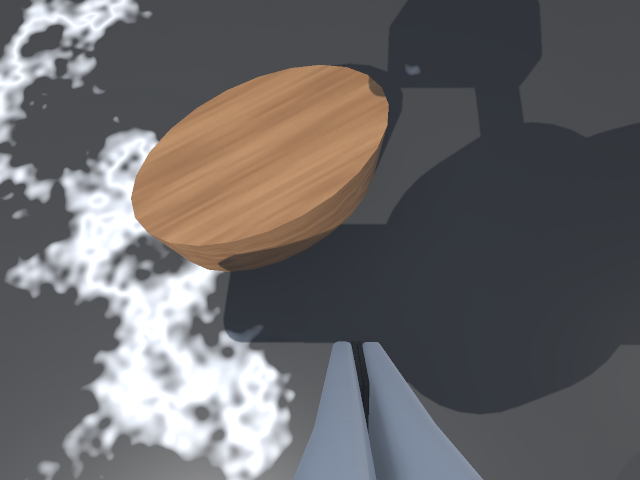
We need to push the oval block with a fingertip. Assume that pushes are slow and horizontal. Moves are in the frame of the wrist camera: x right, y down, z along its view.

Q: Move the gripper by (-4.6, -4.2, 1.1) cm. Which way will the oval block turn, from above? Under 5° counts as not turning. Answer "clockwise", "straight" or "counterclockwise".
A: clockwise

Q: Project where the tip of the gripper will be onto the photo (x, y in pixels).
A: (220, 233)

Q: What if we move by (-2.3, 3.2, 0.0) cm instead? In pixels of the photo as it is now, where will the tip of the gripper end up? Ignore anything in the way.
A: (282, 466)

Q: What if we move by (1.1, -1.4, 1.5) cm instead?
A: (383, 310)

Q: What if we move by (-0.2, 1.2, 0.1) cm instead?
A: (349, 401)
